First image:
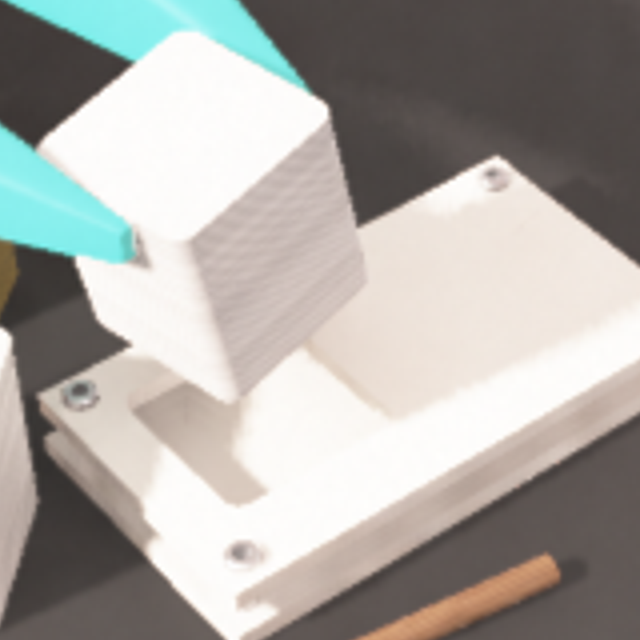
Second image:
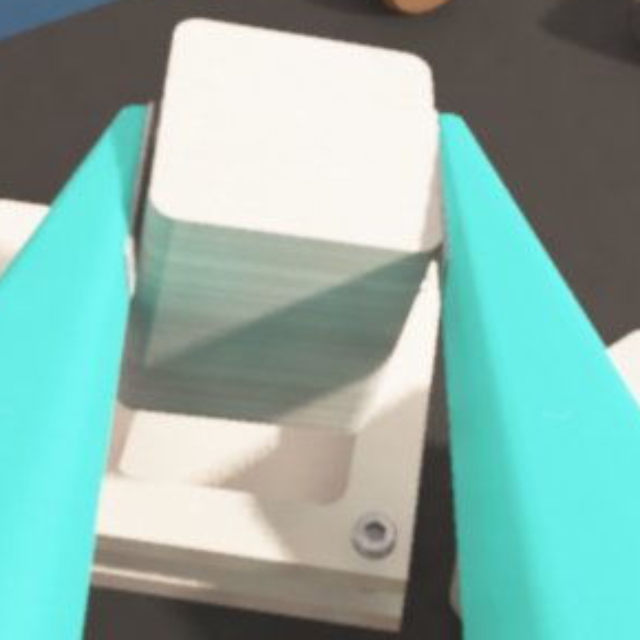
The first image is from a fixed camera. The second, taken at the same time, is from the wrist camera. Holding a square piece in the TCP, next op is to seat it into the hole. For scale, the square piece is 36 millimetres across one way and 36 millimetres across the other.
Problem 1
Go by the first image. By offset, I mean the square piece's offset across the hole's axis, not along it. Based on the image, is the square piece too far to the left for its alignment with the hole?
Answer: Yes
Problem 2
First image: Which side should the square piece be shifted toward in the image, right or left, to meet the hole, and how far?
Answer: Right, 2.8 mm
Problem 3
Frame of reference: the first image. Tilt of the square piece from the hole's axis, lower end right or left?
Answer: right
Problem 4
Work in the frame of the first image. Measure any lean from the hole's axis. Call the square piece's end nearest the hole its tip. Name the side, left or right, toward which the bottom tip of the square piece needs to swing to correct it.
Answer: left
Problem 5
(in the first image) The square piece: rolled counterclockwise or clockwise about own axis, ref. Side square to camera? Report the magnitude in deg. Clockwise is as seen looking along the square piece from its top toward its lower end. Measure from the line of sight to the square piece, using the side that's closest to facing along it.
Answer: counterclockwise, 32 deg
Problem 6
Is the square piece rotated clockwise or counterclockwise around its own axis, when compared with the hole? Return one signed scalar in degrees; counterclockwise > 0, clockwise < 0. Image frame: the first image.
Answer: +9
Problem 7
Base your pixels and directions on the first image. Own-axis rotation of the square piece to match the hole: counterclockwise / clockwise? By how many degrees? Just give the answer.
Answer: clockwise, 9 deg
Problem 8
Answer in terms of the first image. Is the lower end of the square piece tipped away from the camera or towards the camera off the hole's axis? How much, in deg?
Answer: away, 5 deg
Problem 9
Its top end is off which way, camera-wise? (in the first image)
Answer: Toward the camera.
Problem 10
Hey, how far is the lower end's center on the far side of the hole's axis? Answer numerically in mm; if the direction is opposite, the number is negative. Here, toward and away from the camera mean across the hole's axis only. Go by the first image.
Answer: +3.6
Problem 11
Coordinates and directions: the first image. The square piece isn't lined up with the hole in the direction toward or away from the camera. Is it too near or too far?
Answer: Too far
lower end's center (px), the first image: [233, 295]
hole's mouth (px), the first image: [258, 409]
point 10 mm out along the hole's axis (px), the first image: [255, 369]
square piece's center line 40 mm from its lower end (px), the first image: [181, 133]
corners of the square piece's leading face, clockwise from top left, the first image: [89, 315], [233, 190], [377, 275], [232, 408]
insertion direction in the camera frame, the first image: [-0.01, 0.72, 0.69]
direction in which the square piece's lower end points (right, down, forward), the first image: [0.12, 0.64, 0.76]
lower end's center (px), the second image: [249, 315]
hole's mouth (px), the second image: [251, 391]
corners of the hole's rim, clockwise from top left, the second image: [170, 290], [375, 319], [344, 508], [109, 473]
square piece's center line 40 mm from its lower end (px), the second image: [302, 129]
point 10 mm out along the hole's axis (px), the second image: [251, 353]
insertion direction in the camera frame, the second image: [-0.08, 0.79, 0.61]
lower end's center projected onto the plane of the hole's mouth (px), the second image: [248, 415]
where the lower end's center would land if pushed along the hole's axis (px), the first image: [241, 396]
